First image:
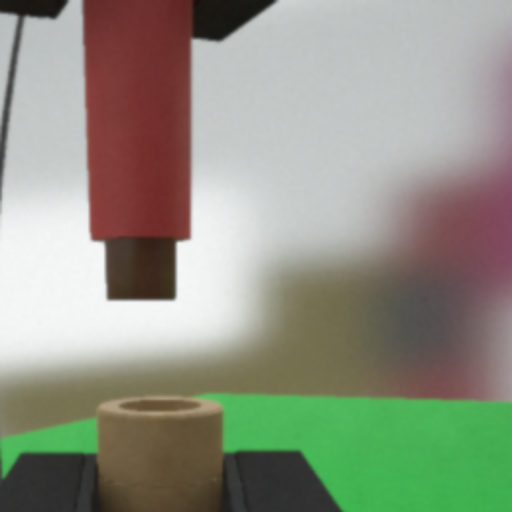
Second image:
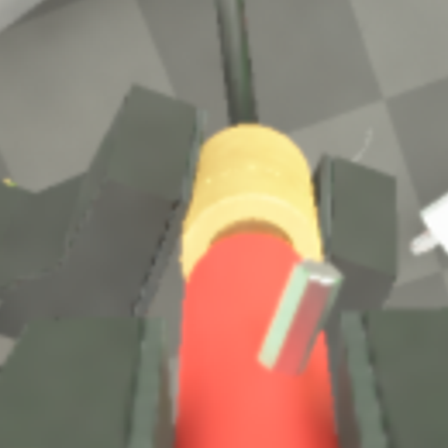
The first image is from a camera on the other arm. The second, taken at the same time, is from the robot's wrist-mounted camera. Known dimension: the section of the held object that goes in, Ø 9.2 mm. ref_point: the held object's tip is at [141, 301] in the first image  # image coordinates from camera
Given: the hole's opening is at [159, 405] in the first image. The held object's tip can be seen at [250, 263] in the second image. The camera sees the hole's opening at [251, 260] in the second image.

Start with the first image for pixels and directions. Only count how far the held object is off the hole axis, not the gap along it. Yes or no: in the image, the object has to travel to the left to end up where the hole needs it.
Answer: No

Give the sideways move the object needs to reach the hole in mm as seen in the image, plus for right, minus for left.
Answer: +2 mm

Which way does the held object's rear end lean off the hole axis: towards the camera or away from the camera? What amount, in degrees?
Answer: 0°

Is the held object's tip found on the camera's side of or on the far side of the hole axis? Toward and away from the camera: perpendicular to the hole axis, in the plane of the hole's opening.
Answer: Far side

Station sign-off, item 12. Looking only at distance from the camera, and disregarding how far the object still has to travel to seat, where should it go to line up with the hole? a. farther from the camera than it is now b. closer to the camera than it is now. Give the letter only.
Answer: b
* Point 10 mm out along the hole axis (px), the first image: [159, 323]
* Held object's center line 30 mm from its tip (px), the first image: [137, 37]
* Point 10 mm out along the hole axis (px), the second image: [252, 299]
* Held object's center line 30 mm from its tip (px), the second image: [255, 416]
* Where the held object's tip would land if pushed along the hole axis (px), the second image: [248, 216]
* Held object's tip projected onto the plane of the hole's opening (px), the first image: [142, 399]

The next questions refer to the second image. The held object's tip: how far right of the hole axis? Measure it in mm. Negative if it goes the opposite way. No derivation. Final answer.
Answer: 0

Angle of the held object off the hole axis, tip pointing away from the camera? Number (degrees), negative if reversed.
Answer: 0
